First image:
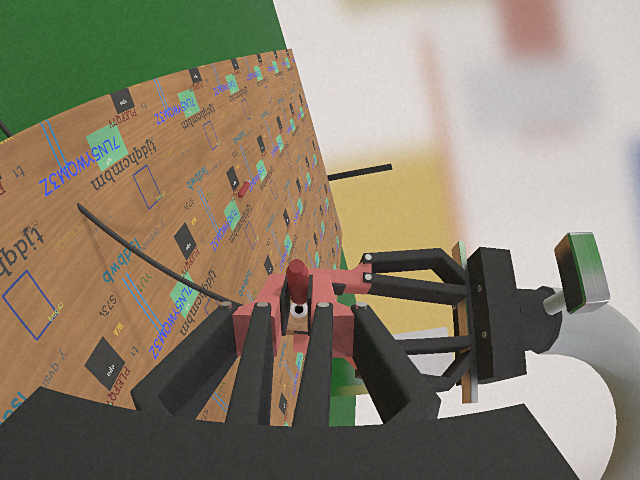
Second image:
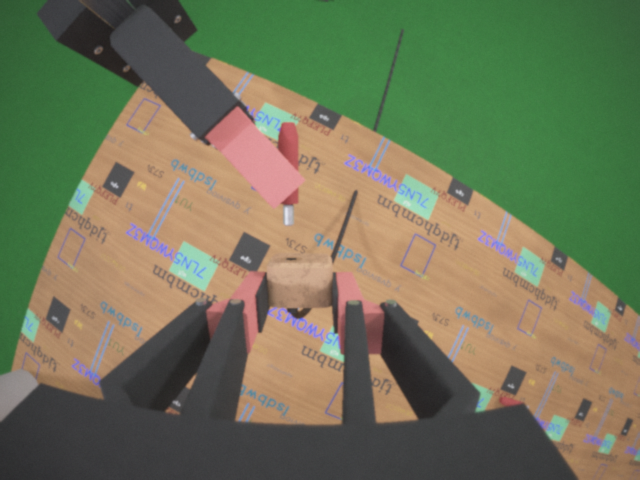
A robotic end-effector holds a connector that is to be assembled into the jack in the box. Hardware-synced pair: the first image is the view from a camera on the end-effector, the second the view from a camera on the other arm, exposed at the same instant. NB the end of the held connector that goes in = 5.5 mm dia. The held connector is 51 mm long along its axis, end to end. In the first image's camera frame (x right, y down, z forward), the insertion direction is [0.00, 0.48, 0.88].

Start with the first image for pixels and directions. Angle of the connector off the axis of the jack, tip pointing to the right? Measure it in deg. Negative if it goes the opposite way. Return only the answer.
-1
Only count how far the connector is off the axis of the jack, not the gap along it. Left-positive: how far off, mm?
-1.6 mm
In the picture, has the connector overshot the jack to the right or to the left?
It has overshot to the right.
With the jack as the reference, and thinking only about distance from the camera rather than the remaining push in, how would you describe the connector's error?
Closer to the camera than the target
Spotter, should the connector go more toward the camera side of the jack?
No
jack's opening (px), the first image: (298, 309)
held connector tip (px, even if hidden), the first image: (300, 302)
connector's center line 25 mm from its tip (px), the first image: (298, 286)
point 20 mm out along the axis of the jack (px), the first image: (296, 299)
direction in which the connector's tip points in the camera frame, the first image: [-0.02, 0.48, 0.88]
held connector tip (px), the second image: (288, 225)
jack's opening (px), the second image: (291, 259)
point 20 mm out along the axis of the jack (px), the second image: (290, 220)
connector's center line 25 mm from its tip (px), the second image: (288, 175)
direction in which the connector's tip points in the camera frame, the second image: [0.00, 0.98, 0.19]
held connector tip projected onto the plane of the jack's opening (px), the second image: (289, 259)
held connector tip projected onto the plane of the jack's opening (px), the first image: (301, 310)
